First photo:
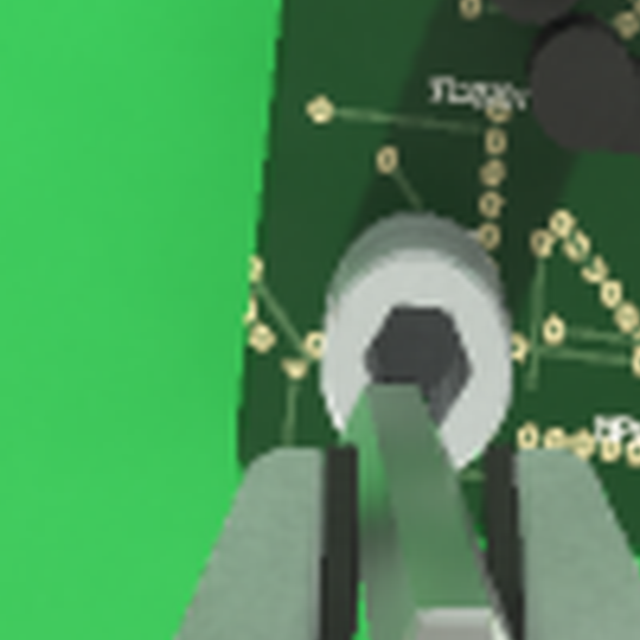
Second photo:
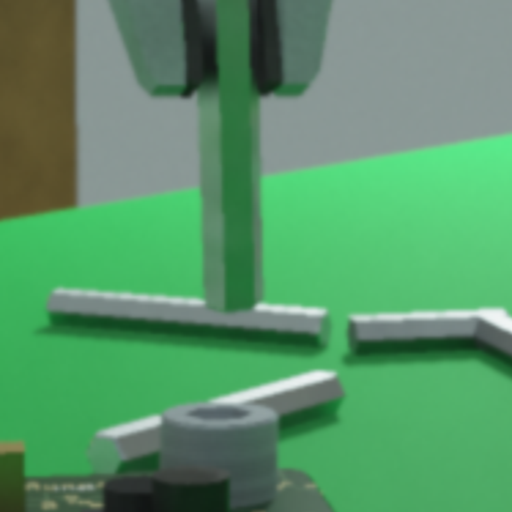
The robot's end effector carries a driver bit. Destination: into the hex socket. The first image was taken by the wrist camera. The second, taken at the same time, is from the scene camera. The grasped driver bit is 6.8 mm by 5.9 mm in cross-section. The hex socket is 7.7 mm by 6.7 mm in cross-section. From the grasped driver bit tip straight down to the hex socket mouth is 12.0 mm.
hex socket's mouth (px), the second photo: (219,413)
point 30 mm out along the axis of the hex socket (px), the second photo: (219,145)

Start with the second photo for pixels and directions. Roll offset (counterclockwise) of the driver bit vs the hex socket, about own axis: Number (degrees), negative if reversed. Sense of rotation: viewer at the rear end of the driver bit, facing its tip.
+6

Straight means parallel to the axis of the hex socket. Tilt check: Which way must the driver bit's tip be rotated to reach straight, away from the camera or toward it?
The tip must be rotated 7° toward the camera.

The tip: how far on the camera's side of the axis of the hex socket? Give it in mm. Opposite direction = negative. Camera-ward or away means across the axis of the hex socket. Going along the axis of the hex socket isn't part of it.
-1.0

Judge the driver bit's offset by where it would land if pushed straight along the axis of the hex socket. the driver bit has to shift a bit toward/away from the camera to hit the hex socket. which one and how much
toward, 1.0 mm
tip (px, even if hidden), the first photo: (390,440)
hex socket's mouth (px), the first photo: (417,364)
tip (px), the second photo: (234,305)
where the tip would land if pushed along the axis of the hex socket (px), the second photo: (233,411)

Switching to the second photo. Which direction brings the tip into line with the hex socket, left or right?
left
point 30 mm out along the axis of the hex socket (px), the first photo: (421,544)
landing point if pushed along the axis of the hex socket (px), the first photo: (390,375)
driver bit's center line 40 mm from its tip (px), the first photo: (435,617)

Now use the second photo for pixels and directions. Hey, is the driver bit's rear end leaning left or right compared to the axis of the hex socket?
left

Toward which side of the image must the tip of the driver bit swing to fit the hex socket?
Left
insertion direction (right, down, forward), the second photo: [-0.03, 0.99, 0.17]
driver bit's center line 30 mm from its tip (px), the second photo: (227,40)

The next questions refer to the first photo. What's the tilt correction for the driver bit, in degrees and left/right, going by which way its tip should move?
3° right
